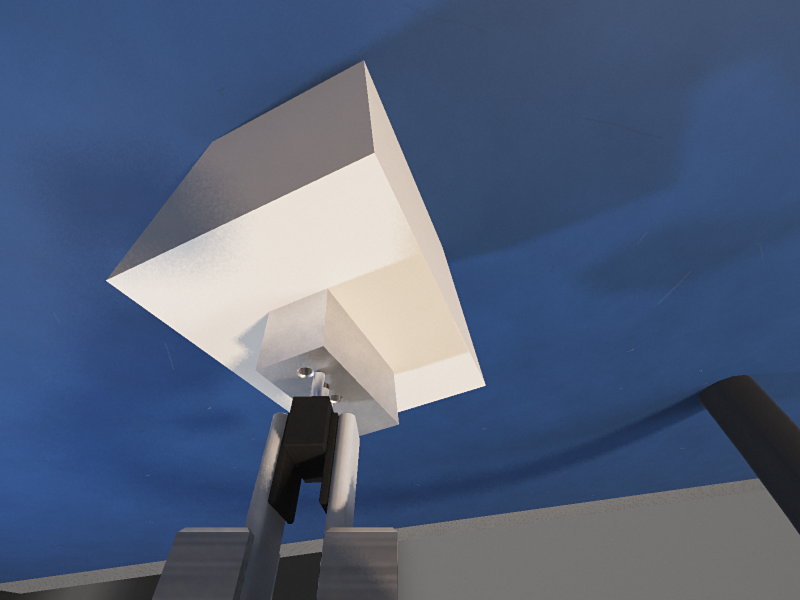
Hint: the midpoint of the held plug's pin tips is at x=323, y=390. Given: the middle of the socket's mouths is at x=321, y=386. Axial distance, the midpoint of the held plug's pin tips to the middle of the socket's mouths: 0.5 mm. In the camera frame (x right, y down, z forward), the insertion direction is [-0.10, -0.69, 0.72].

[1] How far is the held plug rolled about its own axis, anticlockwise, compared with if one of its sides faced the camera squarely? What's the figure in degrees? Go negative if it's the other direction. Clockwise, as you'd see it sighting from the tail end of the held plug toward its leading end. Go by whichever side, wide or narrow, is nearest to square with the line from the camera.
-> 13
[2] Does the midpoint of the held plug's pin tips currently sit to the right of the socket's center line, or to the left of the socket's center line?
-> Right
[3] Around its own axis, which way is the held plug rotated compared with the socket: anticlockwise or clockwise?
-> Clockwise
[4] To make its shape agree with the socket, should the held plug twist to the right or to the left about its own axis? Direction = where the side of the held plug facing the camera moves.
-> Left
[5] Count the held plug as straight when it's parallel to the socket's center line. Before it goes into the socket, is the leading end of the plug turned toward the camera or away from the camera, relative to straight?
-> toward
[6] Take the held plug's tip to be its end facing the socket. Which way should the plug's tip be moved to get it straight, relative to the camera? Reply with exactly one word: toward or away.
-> away
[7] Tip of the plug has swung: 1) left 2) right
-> 2
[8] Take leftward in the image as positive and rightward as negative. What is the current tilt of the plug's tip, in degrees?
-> -4°
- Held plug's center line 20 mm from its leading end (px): x=313, y=460
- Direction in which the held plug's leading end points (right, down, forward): [-0.02, -0.71, 0.70]
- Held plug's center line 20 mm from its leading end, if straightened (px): x=319, y=459
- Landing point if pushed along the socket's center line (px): x=323, y=388
